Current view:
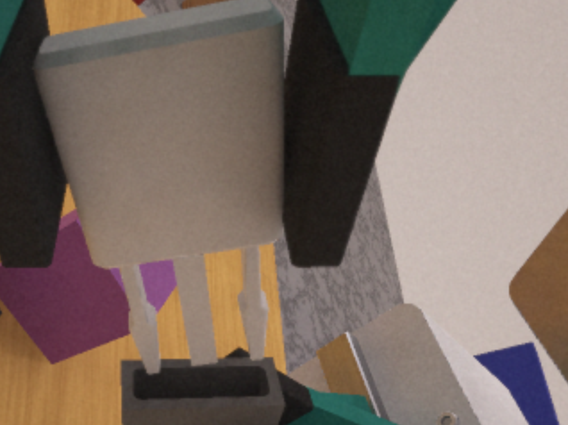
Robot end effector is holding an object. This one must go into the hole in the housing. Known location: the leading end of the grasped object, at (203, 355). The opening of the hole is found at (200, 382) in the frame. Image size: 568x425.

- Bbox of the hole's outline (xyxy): [132, 365, 271, 399]
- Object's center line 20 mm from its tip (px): (186, 242)
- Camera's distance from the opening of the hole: 8.1 cm
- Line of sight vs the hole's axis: 39°
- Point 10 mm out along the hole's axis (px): (208, 336)
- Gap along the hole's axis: 2.4 mm
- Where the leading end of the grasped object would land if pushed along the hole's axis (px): (202, 365)
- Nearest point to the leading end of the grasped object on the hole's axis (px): (202, 372)
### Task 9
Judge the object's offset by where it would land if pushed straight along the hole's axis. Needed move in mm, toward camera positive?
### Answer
3.3 mm
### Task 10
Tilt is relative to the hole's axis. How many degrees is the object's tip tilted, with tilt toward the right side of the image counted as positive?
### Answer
12°
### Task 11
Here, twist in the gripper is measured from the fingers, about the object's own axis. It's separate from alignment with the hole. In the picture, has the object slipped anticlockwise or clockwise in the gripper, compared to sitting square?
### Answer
anticlockwise
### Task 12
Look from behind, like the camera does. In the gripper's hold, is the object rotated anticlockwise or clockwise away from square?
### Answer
It's rotated anticlockwise by 2 degrees.
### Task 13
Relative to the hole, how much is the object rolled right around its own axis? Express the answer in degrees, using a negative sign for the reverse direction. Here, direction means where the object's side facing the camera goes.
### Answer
-2
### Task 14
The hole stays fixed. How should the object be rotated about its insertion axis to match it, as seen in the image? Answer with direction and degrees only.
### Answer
counterclockwise 2 degrees
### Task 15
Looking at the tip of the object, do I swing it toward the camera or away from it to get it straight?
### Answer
Away
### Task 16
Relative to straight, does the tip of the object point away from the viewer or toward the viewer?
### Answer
toward
